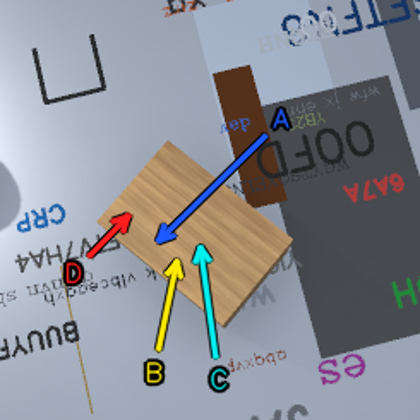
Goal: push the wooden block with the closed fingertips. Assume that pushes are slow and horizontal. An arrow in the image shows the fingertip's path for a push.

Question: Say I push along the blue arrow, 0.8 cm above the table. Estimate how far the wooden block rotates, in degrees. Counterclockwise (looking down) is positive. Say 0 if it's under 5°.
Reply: 40
